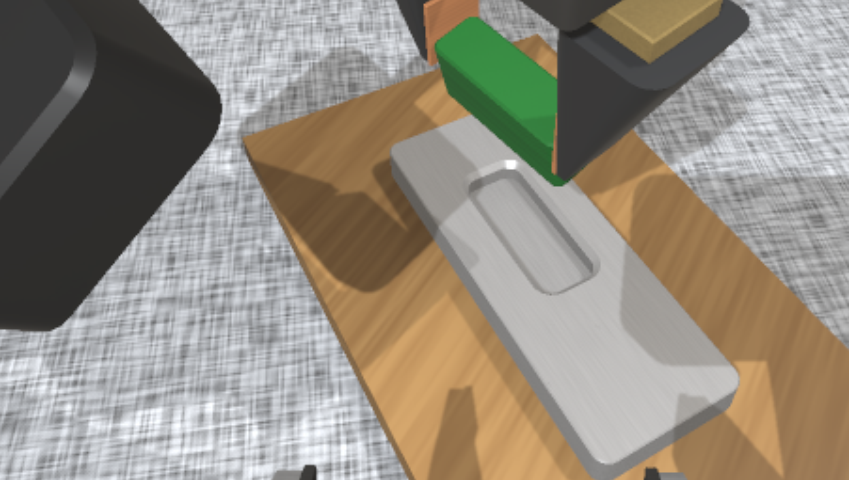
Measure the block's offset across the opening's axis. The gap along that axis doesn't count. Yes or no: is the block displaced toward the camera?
Yes
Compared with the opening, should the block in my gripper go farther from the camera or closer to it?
It should go farther from the camera.
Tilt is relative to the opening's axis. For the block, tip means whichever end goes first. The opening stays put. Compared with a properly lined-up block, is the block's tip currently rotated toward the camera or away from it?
The tip is rotated 13.2° away from the camera.
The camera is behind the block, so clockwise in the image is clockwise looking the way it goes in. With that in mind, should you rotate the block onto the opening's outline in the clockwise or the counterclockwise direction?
Rotate it in the clockwise direction.
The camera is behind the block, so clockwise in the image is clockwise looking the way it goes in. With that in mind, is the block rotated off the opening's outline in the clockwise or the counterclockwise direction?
It's rotated off in the counterclockwise direction.
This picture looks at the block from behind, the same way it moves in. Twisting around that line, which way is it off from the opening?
Counterclockwise.
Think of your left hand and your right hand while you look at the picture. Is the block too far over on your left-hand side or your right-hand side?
It's too far over on the left-hand side.
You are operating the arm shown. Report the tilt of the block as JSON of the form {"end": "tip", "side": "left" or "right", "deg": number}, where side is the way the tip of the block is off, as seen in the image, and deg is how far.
{"end": "tip", "side": "right", "deg": 7.1}
